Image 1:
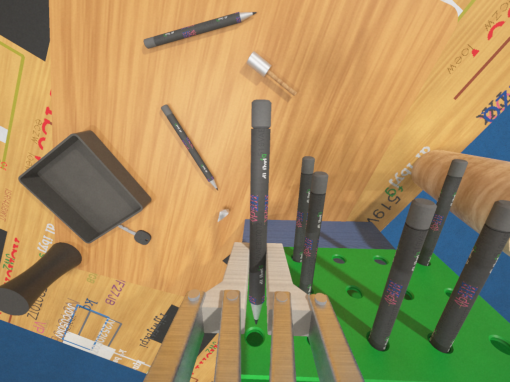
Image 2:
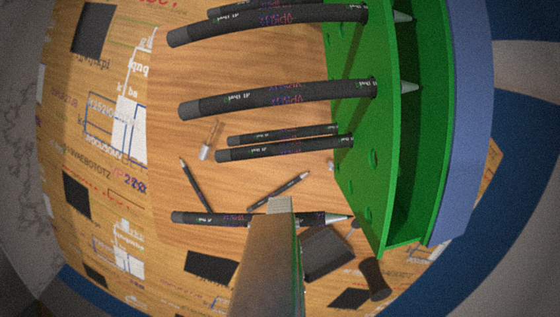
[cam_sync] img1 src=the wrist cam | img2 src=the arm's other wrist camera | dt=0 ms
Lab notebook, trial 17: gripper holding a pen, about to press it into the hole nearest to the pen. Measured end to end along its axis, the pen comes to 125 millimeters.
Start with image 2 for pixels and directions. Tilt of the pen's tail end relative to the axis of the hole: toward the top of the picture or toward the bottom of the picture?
up
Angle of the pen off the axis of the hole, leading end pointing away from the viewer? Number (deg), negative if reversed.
-6
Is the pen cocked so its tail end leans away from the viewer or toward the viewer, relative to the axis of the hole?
away
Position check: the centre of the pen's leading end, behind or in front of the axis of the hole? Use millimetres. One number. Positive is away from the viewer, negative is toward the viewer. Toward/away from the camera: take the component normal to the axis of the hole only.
0.7
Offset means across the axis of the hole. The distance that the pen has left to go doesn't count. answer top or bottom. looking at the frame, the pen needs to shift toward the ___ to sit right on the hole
bottom
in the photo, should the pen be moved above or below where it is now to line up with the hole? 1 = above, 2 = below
2
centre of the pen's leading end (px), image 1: (256, 323)
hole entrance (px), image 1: (254, 336)
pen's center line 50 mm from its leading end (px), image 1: (258, 248)
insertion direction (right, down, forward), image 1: [-0.01, 0.92, 0.39]
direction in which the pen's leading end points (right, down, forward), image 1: [-0.02, 0.97, 0.25]
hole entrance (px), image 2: (368, 216)
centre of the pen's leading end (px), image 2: (353, 216)
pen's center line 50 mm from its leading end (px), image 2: (271, 220)
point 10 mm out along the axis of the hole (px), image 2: (352, 218)
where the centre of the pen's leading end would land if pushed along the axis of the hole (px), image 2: (367, 213)
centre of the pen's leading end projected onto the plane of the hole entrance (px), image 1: (255, 334)
